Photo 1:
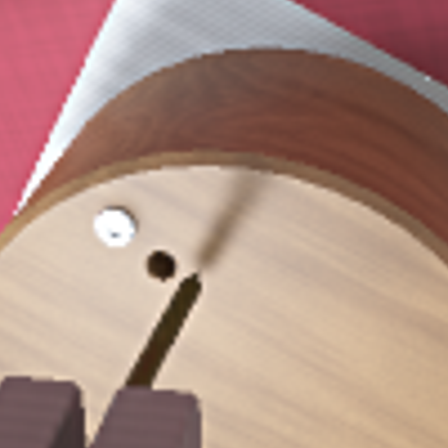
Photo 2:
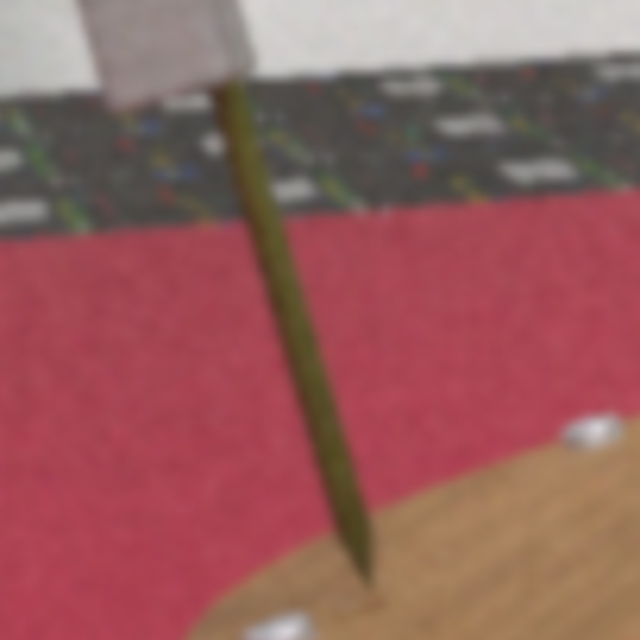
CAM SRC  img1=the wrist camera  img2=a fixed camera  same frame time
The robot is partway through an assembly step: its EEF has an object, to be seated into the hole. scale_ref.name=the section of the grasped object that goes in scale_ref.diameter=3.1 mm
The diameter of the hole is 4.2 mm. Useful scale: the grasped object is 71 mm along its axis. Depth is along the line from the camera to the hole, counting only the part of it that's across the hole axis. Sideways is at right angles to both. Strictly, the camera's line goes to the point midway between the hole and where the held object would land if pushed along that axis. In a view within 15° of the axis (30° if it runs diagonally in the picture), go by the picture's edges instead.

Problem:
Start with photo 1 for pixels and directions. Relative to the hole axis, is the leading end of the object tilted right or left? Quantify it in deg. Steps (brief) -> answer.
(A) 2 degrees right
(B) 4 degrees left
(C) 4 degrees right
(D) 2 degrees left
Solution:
Leading end at (198, 273)
20 mm back along its center line: (159, 345)
If it were straight, that would be at (165, 345)
The difference has a component of 5.9 px left
At about 8.0 px/mm, that's 5.9 / 8.0 = 0.7 mm
Its tail end leans asin(0.7 / 20) = 2° that way, so its leading end points right
Final answer: A
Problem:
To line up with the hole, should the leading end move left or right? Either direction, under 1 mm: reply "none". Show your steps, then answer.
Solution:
Leading end at (198, 273), hole at (161, 266)
Gap along the axis ≈ 0.2 mm
Pushed straight in, it lands at (198, 272)
Its miss has a component of 36.4 px right
Scale that way ≈ 7.27 px/mm
Offset = 36.4 / 7.27 = 5.0 mm
Final answer: Left
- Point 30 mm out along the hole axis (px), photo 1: (104, 379)
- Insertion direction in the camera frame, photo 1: [0.05, -0.48, 0.88]
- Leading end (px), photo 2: (371, 590)
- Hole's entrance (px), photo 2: (361, 608)
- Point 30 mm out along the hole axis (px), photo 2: (253, 235)
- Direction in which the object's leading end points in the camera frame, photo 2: [0.28, 0.96, 0.01]
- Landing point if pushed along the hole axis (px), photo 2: (372, 592)
